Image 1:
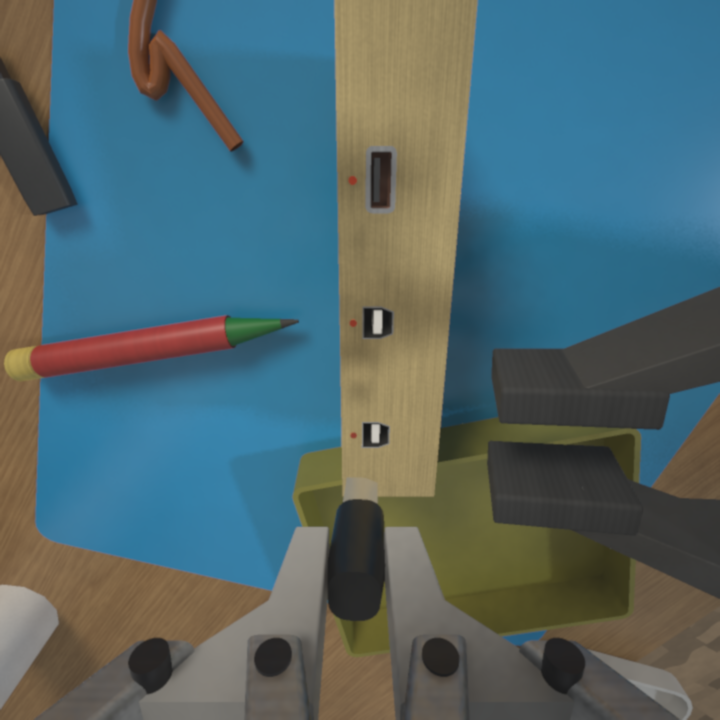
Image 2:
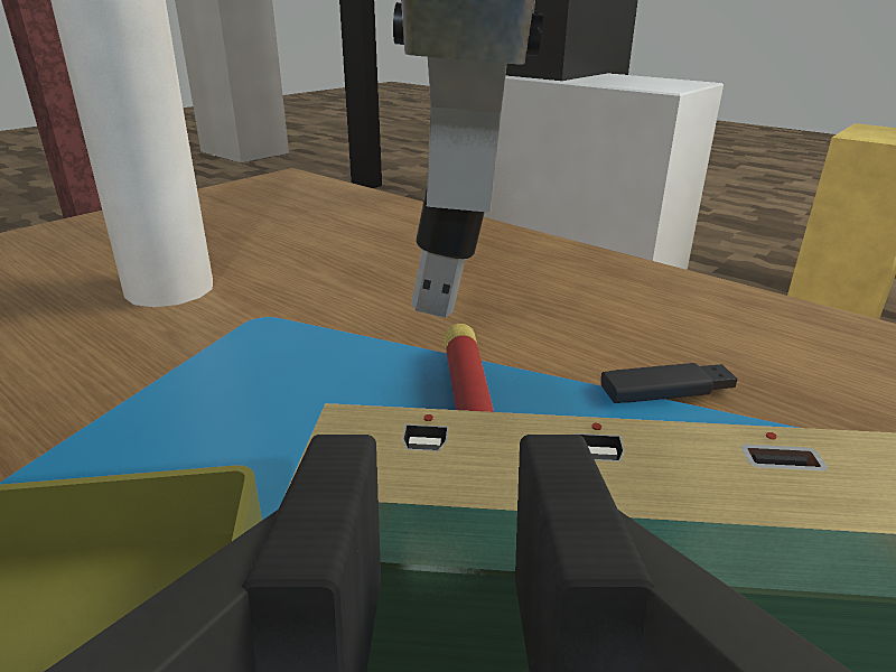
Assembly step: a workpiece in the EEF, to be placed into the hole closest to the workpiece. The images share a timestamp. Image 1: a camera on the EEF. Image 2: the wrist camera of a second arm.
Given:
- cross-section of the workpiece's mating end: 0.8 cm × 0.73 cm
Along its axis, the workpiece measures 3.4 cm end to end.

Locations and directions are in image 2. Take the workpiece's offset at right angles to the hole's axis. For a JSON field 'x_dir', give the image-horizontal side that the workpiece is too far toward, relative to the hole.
right

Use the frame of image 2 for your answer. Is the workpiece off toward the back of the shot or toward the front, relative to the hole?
Toward the back

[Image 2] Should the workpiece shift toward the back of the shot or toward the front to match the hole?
Toward the front

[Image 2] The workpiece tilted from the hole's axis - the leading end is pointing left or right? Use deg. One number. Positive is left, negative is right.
11.6

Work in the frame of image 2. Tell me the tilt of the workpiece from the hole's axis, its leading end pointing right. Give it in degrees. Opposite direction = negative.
-11.6

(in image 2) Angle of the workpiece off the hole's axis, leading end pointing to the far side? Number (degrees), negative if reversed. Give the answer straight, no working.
-1.6

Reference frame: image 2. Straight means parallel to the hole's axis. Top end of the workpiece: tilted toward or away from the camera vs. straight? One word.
away

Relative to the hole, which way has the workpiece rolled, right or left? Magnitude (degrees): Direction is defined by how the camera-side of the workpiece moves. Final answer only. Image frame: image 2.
0.0°
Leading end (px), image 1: (362, 492)
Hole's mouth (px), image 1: (375, 435)
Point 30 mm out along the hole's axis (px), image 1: (381, 504)
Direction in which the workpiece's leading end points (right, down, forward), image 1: [0.05, -0.19, 0.98]
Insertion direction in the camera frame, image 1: [0.00, -0.38, 0.92]
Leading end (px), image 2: (432, 307)
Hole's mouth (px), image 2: (424, 437)
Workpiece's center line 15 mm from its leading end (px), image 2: (448, 231)
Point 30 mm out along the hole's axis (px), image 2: (423, 303)
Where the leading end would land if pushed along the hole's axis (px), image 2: (432, 425)
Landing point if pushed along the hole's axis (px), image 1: (361, 431)
